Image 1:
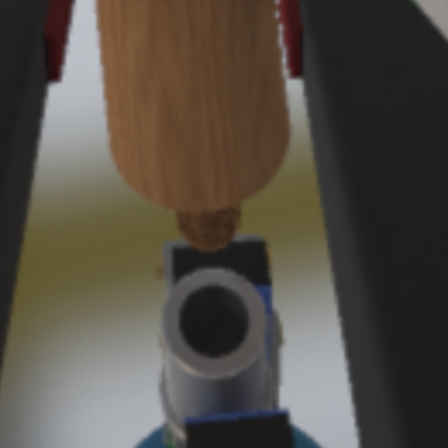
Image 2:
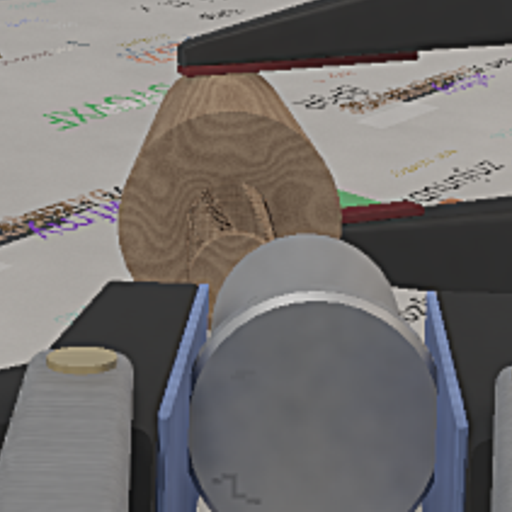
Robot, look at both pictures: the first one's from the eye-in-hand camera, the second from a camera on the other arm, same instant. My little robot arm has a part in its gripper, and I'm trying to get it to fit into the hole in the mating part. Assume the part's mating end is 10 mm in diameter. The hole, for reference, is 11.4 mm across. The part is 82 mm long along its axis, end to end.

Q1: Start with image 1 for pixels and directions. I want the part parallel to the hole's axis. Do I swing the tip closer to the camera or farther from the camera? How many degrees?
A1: farther, 2°
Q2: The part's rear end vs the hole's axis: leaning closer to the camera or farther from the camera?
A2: farther
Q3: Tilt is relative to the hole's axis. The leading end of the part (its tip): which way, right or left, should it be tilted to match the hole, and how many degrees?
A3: Left, 2°
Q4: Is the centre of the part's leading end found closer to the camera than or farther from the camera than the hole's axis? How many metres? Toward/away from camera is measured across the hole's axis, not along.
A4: farther, 0.007 m
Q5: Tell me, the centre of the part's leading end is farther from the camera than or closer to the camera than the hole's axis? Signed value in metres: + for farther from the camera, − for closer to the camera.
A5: 0.007
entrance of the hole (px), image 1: x=214, y=320
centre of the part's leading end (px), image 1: x=209, y=221
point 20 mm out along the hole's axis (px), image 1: x=211, y=258
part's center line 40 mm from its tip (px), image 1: x=191, y=53
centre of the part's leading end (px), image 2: x=235, y=279
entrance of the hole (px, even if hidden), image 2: x=305, y=326
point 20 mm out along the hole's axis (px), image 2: x=300, y=274
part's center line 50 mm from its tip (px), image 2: x=225, y=173
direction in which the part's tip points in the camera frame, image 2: [0.09, 0.06, -0.99]
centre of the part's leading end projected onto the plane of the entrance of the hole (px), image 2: x=232, y=327
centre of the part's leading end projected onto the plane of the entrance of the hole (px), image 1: x=211, y=278
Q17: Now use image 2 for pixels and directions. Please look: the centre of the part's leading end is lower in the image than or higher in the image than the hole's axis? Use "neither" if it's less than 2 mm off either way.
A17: neither
